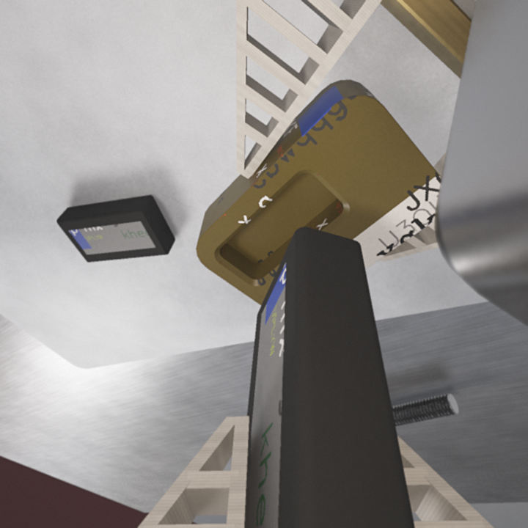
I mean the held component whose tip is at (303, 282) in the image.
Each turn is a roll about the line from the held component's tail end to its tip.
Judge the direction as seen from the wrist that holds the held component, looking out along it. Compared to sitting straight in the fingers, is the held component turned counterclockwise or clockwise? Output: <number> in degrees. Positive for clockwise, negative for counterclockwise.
18
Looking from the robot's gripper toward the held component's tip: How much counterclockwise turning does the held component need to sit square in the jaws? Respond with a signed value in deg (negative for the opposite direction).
18
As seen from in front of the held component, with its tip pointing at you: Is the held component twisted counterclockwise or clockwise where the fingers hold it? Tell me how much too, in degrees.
counterclockwise, 18°
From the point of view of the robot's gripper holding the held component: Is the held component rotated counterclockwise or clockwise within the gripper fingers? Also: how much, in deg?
clockwise, 18°
